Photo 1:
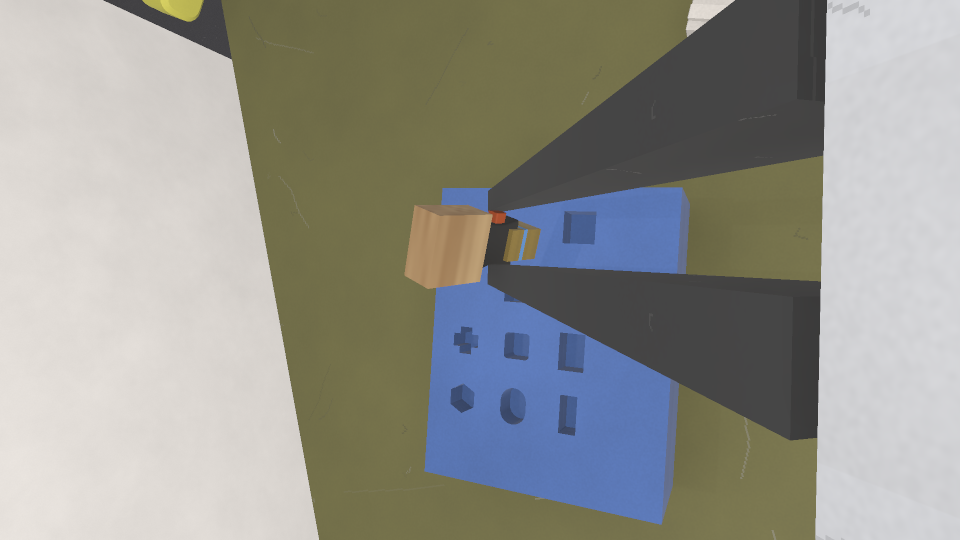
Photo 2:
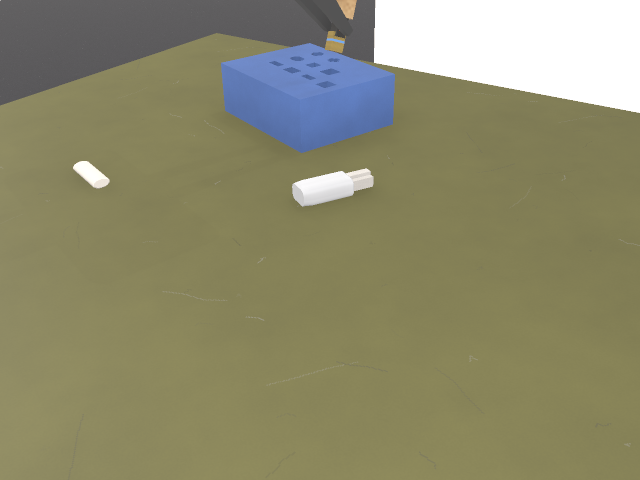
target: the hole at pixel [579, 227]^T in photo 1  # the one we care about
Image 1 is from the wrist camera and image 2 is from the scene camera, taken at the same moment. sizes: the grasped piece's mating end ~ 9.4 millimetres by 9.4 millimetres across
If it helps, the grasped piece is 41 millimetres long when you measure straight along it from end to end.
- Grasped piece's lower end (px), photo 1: (526, 239)
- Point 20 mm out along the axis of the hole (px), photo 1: (563, 220)
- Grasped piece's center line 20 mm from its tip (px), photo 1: (480, 242)
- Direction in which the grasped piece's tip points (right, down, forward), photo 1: [0.71, -0.08, 0.70]
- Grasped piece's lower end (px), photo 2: (333, 51)
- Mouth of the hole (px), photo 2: (326, 84)
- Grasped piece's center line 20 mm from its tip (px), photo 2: (339, 21)
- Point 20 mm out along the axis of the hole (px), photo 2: (325, 55)
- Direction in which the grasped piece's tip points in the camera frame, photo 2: [-0.20, 0.96, 0.21]
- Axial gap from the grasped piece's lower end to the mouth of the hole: 20 mm
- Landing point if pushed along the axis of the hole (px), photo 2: (333, 79)
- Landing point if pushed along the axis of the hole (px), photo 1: (545, 243)
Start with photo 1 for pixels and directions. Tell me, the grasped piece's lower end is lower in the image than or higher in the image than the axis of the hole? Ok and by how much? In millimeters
9 mm lower
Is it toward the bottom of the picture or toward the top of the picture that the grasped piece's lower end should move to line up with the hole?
Up
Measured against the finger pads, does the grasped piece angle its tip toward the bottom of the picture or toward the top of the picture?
Up
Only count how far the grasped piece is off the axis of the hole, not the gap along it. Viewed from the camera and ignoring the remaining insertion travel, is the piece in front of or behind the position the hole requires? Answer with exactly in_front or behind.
behind
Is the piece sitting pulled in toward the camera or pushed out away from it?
Pushed out away from the camera, 9 mm.
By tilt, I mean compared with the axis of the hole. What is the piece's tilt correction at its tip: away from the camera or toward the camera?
The tip needs 19° away from the camera.
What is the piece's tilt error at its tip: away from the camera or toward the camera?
The tip is off by 19° toward the camera.
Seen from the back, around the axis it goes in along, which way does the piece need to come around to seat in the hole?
Counterclockwise
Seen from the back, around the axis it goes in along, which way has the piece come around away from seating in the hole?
Clockwise
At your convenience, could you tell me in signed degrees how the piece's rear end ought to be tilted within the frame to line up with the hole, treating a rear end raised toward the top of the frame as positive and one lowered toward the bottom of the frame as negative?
+13°
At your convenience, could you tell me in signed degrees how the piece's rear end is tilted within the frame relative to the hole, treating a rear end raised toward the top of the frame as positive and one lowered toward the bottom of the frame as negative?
-13°
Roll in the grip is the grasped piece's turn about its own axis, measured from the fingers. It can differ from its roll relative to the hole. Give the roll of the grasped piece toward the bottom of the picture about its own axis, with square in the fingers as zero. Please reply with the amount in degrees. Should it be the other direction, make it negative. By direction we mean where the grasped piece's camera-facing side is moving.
18
